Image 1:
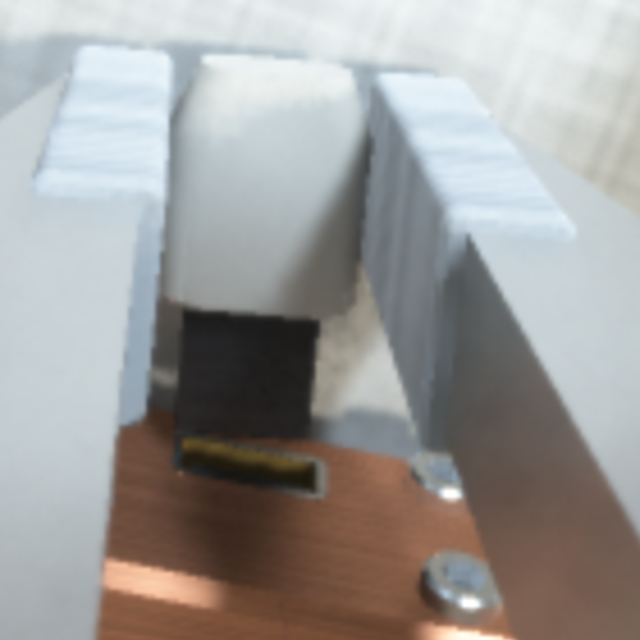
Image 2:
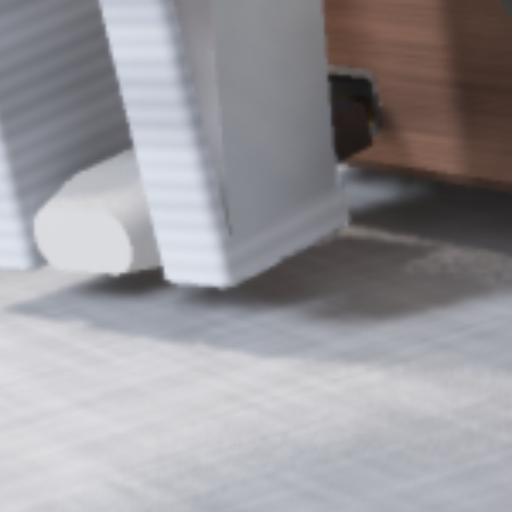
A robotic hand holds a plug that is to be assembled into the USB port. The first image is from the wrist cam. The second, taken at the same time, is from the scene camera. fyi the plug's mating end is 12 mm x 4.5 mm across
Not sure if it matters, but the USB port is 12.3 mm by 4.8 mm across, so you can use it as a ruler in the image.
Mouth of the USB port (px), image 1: x=250, y=465
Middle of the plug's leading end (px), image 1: x=240, y=426
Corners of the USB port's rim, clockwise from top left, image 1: x=184, y=436, x=317, y=463, x=318, y=494, x=180, y=466
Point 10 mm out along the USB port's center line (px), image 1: x=272, y=363
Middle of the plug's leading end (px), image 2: x=326, y=122
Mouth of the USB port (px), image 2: x=333, y=97
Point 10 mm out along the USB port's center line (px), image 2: x=255, y=120
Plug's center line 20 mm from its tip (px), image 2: x=183, y=191
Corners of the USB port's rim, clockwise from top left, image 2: x=291, y=68, x=371, y=78, x=377, y=126, x=296, y=115
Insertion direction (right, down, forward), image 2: [0.78, -0.13, 0.61]
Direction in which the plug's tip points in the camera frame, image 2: [0.70, -0.22, 0.68]
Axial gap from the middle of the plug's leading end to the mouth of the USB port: 0.002 m
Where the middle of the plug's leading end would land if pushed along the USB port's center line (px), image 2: x=345, y=116
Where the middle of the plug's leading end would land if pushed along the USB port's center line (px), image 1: x=234, y=450

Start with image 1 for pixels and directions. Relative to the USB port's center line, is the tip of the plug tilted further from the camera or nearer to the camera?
Nearer

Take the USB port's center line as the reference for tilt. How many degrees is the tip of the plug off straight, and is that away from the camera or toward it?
5°, toward the camera

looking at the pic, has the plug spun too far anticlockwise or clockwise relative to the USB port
anticlockwise

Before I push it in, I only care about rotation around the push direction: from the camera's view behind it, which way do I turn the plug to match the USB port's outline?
Clockwise

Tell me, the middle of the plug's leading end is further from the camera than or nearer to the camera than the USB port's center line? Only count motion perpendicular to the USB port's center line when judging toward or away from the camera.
Further

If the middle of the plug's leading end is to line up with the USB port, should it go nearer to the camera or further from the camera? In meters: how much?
Nearer, 0.002 m

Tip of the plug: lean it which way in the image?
Left

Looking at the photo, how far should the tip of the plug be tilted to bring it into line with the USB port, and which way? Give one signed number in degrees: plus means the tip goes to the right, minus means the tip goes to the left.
-6°

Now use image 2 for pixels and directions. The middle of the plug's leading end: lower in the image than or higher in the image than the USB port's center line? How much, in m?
Lower, 0.002 m

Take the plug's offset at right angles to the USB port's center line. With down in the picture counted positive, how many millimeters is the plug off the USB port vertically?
2 mm
